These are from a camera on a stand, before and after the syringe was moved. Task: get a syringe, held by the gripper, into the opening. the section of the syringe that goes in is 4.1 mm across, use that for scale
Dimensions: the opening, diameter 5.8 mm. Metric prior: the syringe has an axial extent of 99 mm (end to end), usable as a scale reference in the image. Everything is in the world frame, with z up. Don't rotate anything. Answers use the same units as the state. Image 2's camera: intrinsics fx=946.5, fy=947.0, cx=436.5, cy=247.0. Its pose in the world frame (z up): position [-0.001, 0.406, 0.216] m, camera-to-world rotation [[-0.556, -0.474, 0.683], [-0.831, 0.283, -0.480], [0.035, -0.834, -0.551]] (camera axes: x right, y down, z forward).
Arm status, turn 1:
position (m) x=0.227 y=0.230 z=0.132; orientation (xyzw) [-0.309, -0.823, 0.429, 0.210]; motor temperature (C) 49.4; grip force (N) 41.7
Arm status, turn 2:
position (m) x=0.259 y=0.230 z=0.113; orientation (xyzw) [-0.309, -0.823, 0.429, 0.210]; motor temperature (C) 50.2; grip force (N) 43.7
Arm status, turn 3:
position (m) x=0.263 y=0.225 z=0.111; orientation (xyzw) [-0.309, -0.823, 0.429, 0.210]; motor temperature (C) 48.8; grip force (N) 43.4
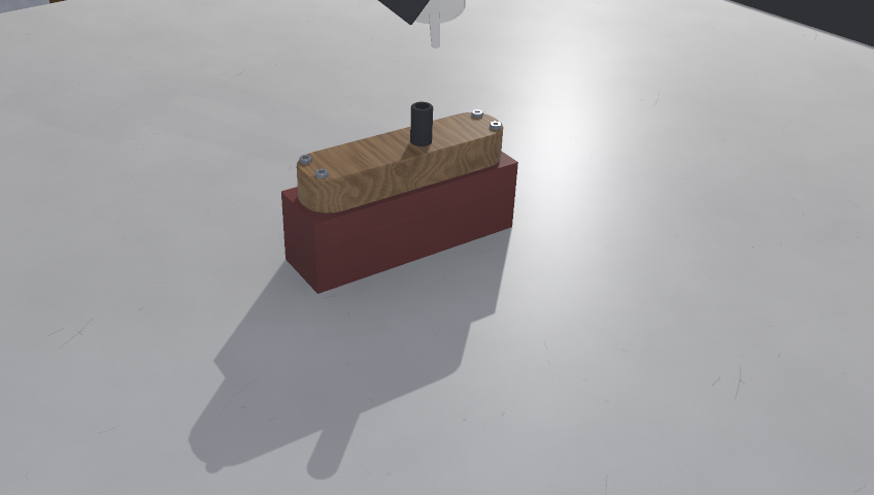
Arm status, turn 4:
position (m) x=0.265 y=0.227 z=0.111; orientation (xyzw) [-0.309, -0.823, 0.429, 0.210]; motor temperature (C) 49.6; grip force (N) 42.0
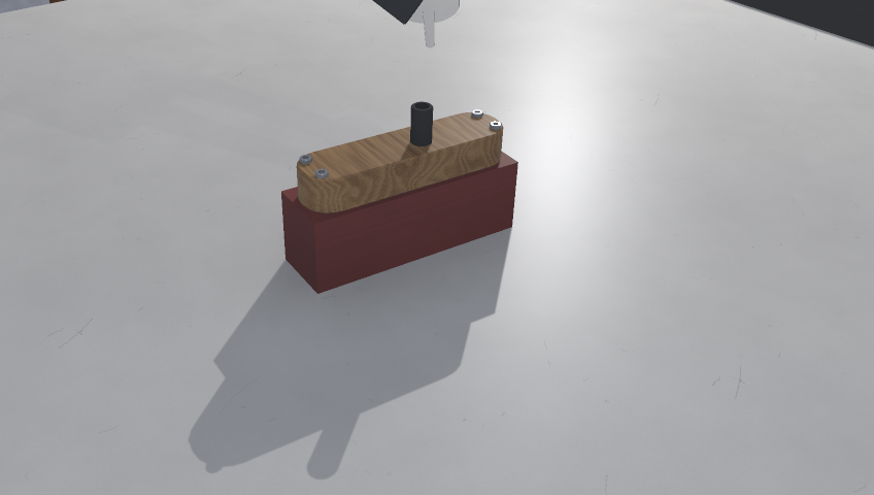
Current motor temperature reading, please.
49.6 C
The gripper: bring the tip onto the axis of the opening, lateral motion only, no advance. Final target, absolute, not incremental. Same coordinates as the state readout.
x=0.269 y=0.227 z=0.111
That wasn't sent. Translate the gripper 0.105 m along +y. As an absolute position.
x=0.265 y=0.332 z=0.111
